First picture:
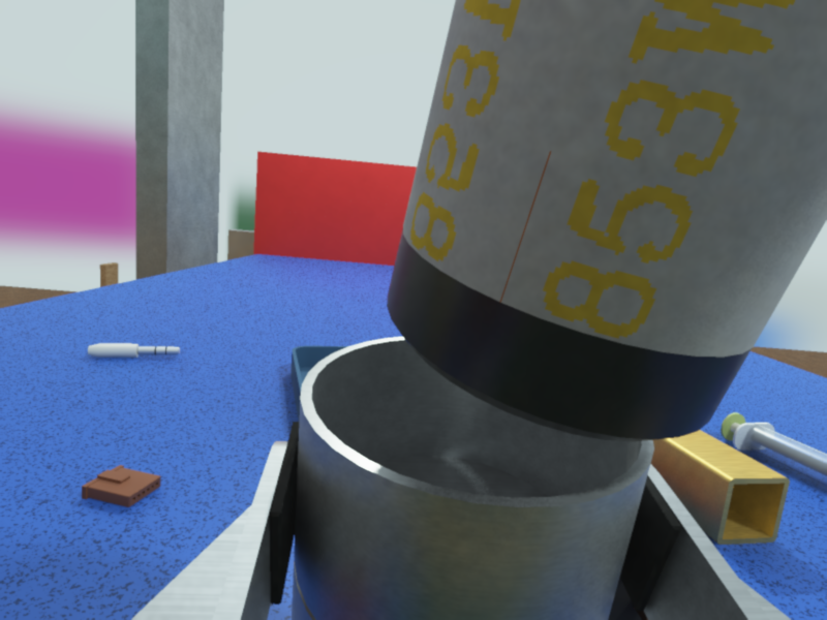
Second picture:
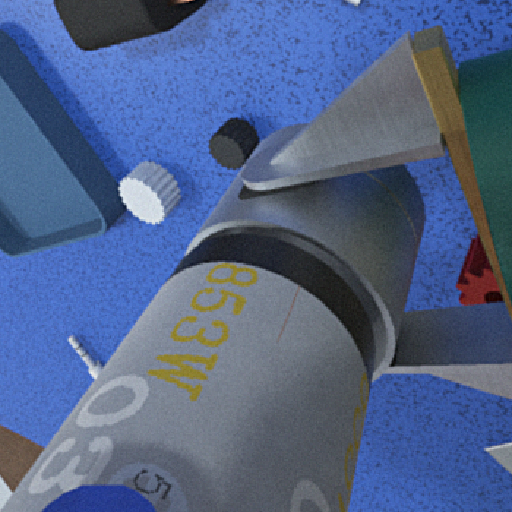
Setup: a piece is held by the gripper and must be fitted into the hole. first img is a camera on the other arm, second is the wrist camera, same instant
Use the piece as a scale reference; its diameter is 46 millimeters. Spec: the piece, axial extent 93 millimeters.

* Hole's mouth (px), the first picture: (472, 394)
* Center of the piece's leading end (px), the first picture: (538, 344)
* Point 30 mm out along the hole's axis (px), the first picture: (500, 203)
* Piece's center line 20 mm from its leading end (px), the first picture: (589, 211)
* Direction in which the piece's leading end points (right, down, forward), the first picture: [-0.23, 0.89, 0.39]
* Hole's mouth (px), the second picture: (280, 309)
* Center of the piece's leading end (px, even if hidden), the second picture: (268, 321)
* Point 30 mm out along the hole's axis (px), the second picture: (229, 422)
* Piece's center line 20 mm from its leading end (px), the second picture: (237, 392)
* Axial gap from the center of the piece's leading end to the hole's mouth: 10.8 mm
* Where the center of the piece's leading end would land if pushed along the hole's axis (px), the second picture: (285, 285)
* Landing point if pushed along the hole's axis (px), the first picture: (526, 411)
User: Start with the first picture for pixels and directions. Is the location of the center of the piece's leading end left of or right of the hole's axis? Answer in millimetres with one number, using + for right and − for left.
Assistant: 8.5
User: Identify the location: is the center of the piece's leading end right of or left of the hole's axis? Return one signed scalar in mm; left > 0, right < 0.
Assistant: -8.5
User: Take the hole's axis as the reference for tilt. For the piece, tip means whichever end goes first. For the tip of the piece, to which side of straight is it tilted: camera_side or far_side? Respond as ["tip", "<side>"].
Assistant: ["tip", "far_side"]
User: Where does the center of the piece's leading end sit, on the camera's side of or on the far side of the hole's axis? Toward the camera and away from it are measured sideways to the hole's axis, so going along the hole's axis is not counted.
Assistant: Camera's side
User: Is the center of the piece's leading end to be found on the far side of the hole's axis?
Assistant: No
